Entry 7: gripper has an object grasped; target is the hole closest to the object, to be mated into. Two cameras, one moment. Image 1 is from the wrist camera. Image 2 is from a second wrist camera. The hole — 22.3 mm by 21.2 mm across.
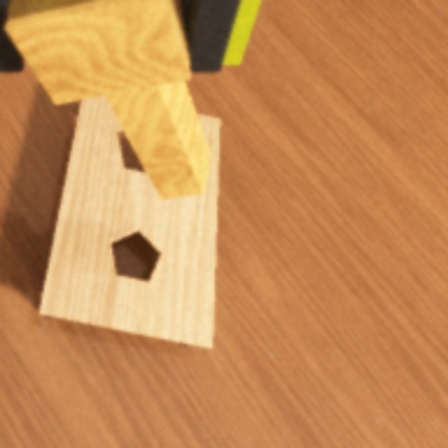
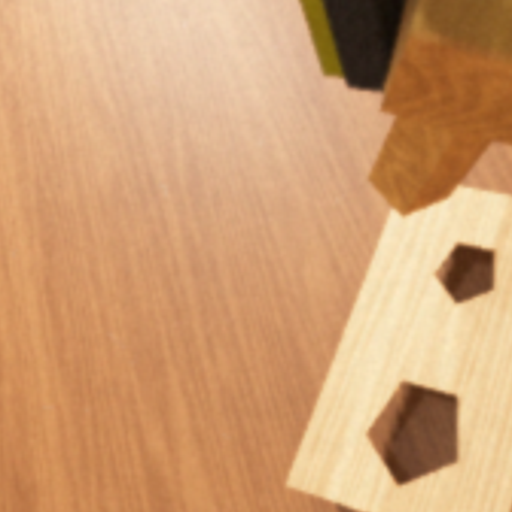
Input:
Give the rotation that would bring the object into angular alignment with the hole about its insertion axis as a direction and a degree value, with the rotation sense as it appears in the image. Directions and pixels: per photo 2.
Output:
clockwise 8.5 deg
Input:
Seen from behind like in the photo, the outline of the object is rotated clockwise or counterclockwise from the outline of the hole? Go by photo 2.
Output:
counterclockwise
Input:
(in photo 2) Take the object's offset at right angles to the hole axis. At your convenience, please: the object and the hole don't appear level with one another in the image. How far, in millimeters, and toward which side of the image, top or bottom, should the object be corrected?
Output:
Toward the top, 2.5 mm
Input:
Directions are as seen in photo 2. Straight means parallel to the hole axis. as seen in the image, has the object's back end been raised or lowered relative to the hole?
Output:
it's been lowered.
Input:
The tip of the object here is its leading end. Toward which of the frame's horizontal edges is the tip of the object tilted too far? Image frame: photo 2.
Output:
Toward the top edge
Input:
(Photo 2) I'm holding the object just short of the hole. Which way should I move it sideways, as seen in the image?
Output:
Left.
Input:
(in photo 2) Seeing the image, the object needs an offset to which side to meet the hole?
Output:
The left
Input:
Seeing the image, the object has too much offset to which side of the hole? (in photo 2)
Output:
The right
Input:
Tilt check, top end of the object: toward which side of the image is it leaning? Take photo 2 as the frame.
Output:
Right
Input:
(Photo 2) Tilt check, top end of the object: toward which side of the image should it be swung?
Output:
Left
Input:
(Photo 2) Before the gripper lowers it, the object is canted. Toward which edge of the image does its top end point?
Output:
Right
